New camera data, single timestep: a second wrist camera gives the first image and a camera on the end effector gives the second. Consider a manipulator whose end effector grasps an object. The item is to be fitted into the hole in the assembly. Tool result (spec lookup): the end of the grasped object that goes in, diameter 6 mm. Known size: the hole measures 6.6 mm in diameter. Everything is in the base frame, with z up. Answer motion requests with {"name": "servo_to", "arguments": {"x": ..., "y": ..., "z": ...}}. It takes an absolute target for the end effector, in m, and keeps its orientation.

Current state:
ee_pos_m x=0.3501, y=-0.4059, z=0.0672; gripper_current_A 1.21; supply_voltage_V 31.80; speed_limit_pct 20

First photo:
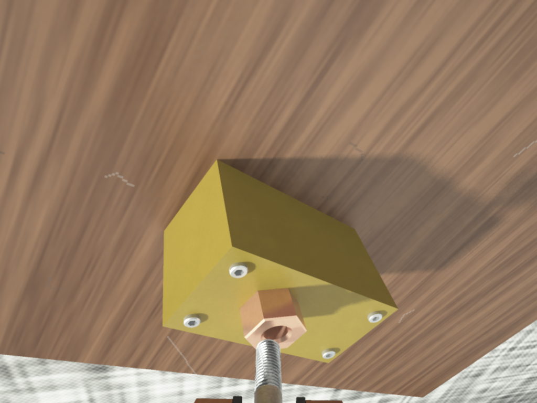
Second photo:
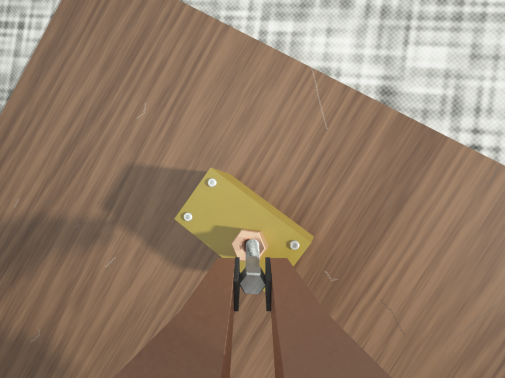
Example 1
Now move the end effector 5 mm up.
{"name": "servo_to", "arguments": {"x": 0.3501, "y": -0.4059, "z": 0.0722}}
